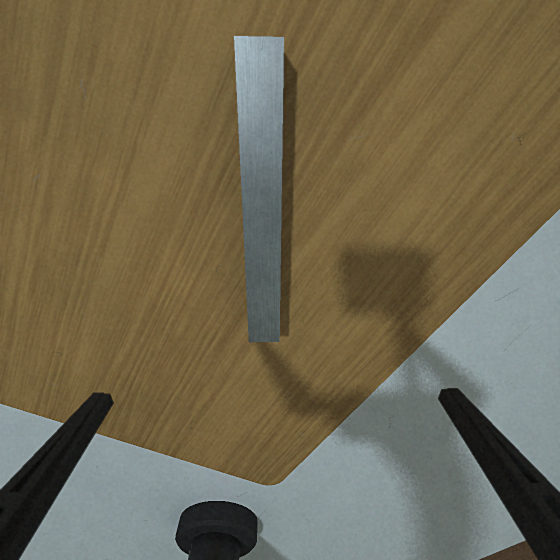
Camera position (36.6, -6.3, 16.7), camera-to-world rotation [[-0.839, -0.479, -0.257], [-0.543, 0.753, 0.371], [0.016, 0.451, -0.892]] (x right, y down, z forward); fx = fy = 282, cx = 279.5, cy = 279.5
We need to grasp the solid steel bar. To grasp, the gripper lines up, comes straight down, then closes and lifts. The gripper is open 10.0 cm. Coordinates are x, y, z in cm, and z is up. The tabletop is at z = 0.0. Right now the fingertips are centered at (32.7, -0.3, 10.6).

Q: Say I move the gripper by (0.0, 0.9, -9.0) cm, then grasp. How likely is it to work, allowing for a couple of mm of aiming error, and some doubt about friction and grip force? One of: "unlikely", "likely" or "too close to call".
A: too close to call

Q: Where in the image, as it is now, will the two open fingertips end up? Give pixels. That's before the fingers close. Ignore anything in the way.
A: (185, 284) and (351, 282)

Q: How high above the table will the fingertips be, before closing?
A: 1.6 cm

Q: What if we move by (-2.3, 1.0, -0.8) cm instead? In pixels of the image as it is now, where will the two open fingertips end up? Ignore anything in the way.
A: (176, 419) and (449, 415)

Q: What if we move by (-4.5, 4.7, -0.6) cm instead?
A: (188, 490) and (420, 486)

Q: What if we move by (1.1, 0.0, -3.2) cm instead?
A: (127, 320) and (378, 318)

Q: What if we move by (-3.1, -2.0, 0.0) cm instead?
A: (234, 396) and (555, 392)

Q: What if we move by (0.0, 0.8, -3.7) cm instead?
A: (150, 338) and (379, 336)

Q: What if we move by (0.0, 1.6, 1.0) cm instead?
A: (79, 455) and (415, 450)
